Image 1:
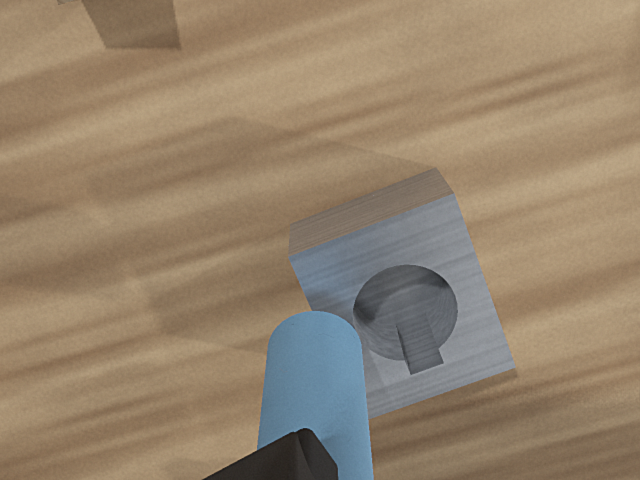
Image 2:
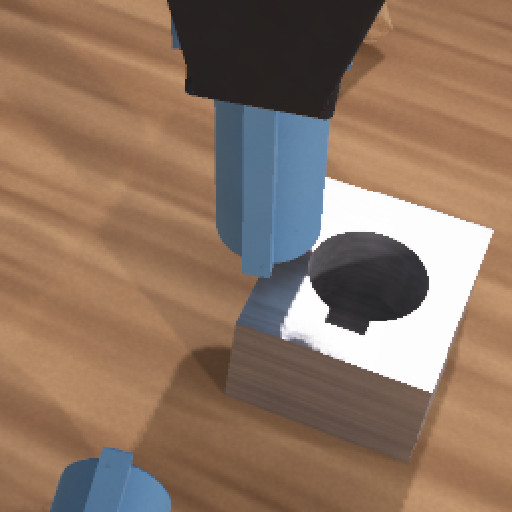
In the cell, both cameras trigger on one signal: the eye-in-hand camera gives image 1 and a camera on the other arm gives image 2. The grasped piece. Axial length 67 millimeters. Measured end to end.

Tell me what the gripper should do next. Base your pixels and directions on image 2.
Tilt the grasped piece's tail end 5° right and 6° away from the camera, pivoting on its tip. Turn it 10° clockwise, as seen from its tail end. Move the grasped piece 15.9 mm right and 3.8 mm towards the camera. Then push it straight in.
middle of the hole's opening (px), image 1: (405, 313)
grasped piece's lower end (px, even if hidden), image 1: (314, 348)
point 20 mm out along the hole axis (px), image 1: (422, 371)
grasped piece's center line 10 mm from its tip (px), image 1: (314, 385)
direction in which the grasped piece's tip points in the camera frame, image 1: [0.00, -0.44, 0.90]
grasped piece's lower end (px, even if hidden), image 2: (268, 224)
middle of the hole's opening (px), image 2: (367, 275)
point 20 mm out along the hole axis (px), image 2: (391, 182)
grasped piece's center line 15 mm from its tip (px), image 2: (270, 161)
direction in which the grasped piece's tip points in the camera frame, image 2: [0.13, 0.61, 0.78]
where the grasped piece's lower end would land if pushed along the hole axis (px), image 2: (266, 236)
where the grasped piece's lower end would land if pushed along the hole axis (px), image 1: (314, 341)
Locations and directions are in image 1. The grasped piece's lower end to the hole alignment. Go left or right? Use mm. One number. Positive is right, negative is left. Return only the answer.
16.1
